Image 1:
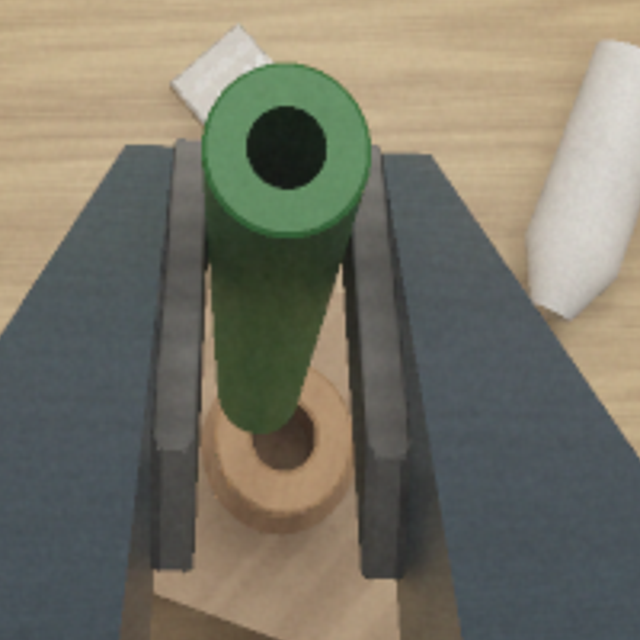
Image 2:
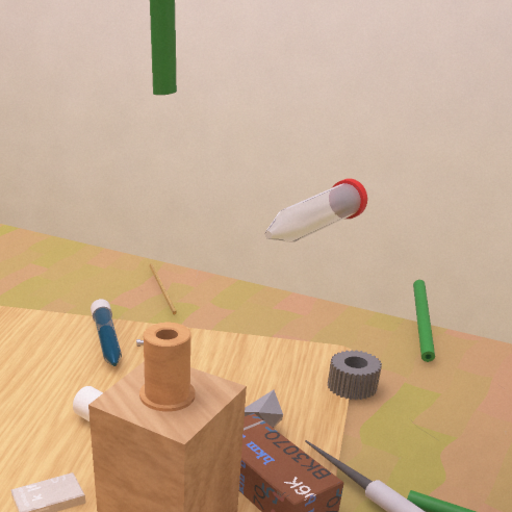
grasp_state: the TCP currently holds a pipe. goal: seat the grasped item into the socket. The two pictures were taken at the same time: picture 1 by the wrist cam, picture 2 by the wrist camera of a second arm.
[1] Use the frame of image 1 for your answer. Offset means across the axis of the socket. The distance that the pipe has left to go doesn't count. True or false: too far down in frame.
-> True
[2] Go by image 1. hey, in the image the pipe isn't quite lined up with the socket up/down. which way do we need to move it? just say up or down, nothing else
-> up
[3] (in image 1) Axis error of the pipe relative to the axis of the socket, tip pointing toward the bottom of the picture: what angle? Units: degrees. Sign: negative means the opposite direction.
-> 1
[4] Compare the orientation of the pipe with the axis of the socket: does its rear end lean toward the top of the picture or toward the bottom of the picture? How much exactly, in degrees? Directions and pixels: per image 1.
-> up, 1 degree
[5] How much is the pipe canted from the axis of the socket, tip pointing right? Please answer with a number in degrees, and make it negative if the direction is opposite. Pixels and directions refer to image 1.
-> 0
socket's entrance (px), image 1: [283, 435]
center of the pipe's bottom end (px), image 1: [258, 388]
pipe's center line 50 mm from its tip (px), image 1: [268, 298]
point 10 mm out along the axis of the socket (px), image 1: [285, 430]
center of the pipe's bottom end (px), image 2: [164, 92]
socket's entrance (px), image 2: [167, 333]
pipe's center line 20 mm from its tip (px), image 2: [162, 16]
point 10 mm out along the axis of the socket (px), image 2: [166, 309]
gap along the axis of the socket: 84.7 mm
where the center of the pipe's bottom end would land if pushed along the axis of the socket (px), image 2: [166, 339]
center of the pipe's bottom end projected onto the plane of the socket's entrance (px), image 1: [249, 443]
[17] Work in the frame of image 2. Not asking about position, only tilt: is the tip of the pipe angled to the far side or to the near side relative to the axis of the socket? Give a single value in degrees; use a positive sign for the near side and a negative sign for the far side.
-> 0
